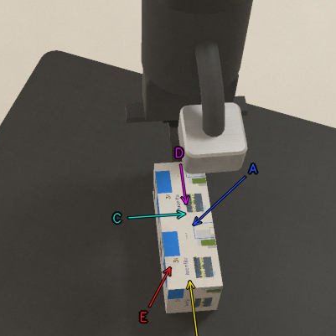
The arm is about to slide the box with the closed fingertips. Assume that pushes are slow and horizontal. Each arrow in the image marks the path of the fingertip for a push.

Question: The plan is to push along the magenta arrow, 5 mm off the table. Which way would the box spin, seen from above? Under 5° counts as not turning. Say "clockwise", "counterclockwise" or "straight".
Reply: straight
